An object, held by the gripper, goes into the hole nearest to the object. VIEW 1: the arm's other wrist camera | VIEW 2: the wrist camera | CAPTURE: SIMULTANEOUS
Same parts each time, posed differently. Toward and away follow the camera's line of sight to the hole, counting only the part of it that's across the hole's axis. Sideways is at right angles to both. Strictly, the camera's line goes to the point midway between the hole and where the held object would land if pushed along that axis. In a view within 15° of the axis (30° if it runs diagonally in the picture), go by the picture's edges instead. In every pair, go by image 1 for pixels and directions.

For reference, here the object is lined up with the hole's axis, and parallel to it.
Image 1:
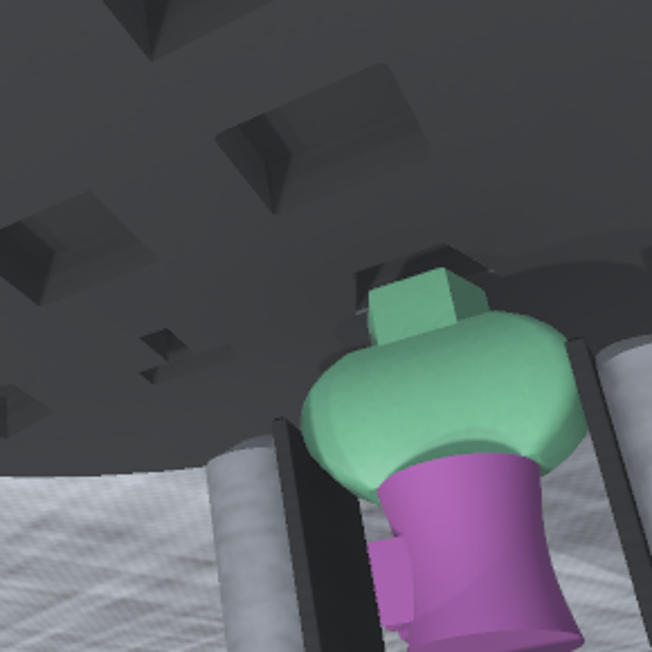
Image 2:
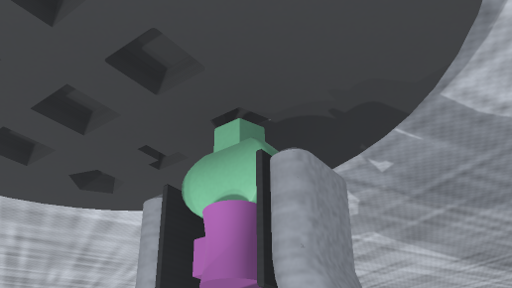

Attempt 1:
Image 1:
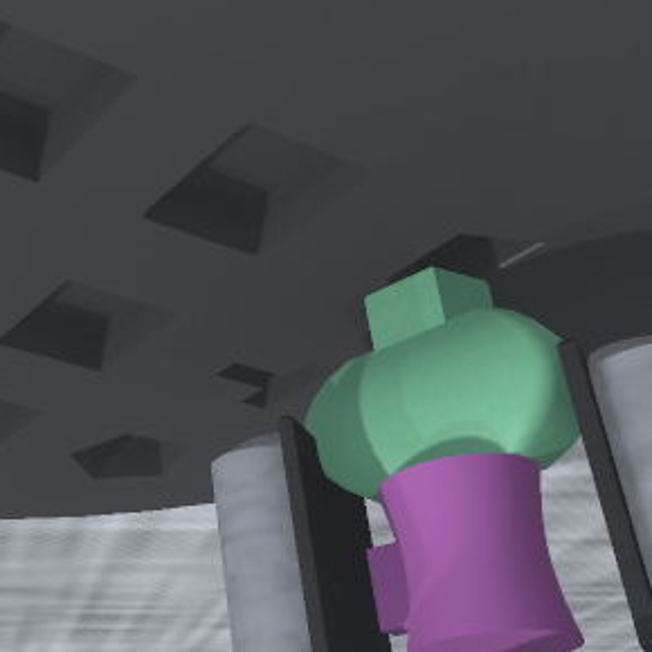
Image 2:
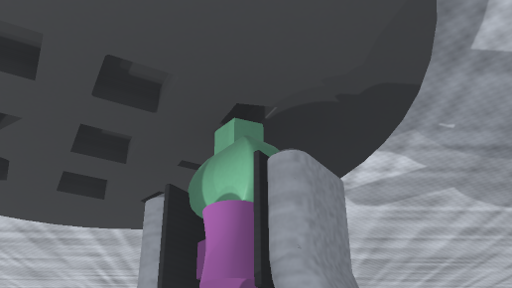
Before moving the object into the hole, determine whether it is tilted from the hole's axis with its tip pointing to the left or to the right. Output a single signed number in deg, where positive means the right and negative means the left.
0

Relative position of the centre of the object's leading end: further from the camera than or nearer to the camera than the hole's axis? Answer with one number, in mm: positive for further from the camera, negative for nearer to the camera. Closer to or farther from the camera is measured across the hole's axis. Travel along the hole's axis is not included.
+2.2

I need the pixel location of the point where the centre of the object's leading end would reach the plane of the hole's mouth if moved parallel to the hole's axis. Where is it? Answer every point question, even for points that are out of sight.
(414, 291)

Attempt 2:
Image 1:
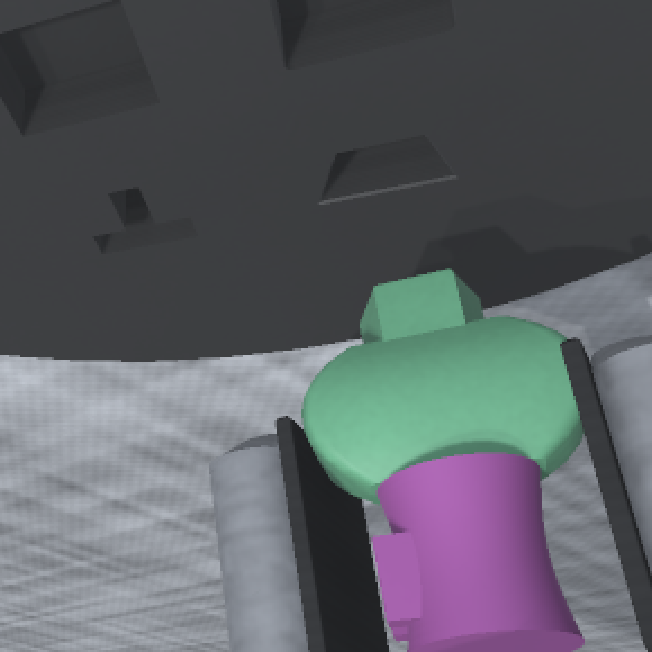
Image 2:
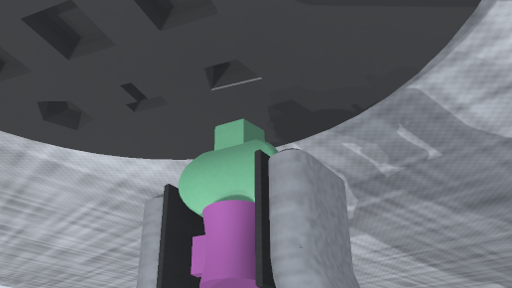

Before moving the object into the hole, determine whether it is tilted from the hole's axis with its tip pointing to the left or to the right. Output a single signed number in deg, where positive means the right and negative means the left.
-4

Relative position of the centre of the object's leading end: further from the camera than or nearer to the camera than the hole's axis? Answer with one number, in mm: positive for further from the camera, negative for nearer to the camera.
+2.9

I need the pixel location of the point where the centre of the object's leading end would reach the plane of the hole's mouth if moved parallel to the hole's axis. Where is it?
(400, 184)

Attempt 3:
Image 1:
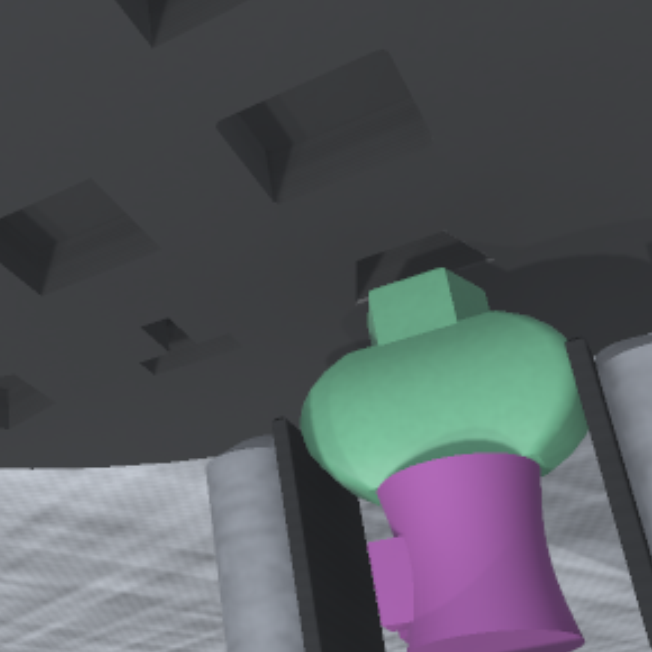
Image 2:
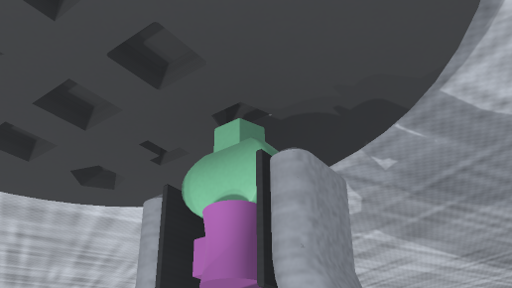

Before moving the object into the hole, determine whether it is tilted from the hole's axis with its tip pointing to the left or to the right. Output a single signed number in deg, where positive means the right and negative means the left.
0

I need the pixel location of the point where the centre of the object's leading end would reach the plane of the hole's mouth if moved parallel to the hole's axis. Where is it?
(408, 265)
